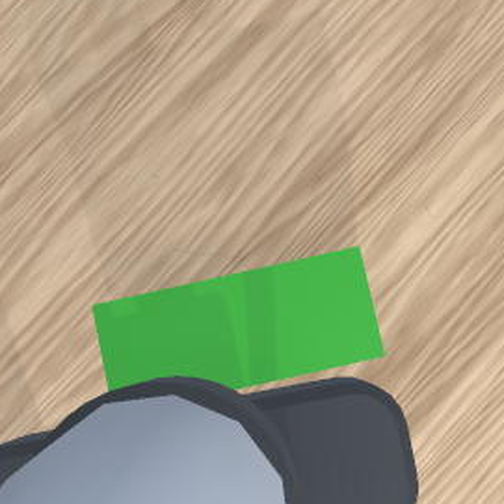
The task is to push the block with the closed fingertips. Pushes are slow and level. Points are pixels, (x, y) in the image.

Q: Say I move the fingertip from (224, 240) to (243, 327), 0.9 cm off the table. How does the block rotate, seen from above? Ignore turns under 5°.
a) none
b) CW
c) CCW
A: a
